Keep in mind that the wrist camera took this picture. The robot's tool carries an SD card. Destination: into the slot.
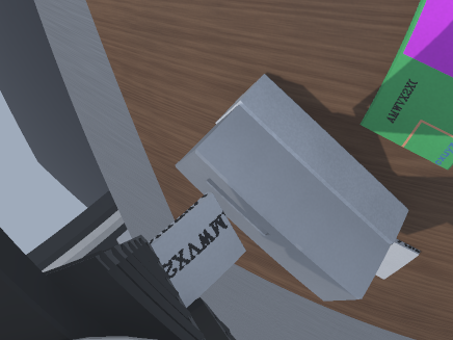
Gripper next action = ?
Tilt the SD card's rear end 4 degrees right, pivoting on its leading end. Turn it 26 degrees counterclockwise, as seen from its rear end. Shift the SD card 1.9 mm farther from the camera. Then push it straight in.
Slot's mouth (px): [238, 208]
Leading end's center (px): [228, 222]
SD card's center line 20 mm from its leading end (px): [175, 270]
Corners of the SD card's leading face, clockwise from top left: [208, 191], [213, 192], [246, 250], [241, 248]
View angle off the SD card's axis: 68 degrees
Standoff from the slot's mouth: 5.9 mm
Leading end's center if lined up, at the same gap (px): [225, 223]
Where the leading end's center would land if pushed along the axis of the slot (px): [240, 207]
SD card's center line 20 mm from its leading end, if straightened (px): [179, 274]
